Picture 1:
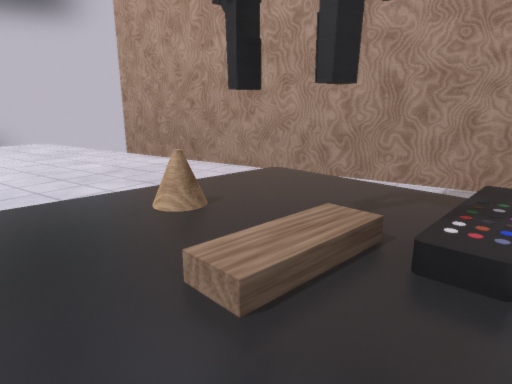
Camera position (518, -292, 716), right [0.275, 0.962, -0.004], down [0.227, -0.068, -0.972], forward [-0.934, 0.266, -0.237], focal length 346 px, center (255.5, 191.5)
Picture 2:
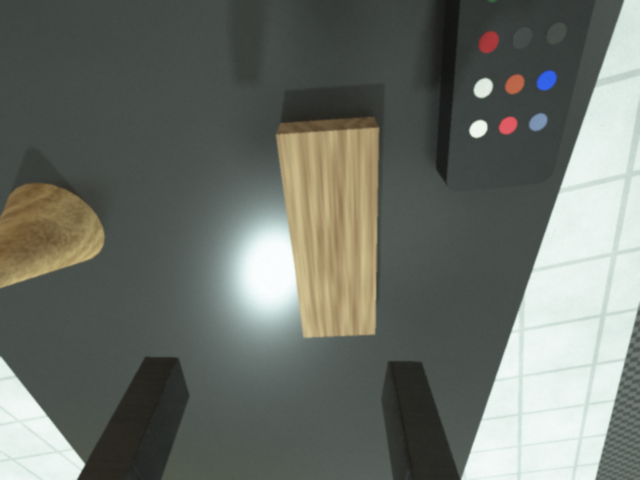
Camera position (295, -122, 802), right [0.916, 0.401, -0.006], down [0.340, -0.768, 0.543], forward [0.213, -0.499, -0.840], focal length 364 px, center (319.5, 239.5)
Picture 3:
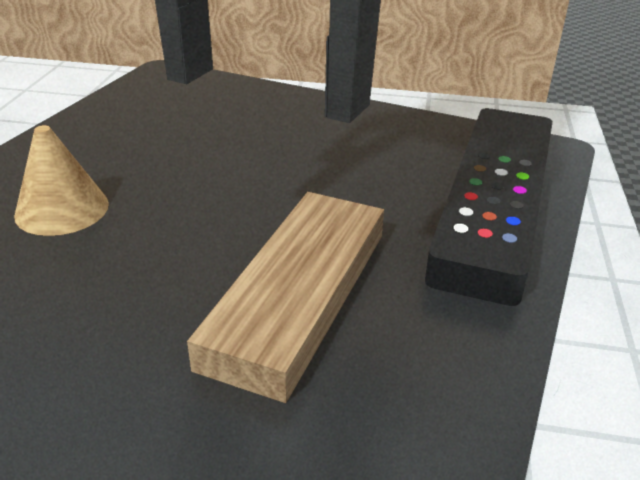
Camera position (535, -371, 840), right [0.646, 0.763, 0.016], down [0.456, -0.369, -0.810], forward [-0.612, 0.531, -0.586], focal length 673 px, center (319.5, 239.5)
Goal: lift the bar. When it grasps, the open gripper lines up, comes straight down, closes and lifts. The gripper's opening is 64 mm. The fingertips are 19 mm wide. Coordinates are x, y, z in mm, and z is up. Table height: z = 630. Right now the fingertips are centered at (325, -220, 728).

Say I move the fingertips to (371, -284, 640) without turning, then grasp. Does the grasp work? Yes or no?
No

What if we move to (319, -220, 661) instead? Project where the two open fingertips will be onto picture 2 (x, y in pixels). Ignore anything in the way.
(216, 252) and (352, 254)

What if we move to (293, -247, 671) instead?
(142, 289) and (278, 291)

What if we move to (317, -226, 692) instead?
(190, 307) and (348, 310)

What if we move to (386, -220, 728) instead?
(354, 421) and (534, 424)

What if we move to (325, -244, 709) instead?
(186, 372) and (347, 375)

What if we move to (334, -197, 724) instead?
(235, 331) and (445, 334)

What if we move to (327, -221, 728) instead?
(190, 382) and (387, 385)

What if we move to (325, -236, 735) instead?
(166, 424) and (363, 428)
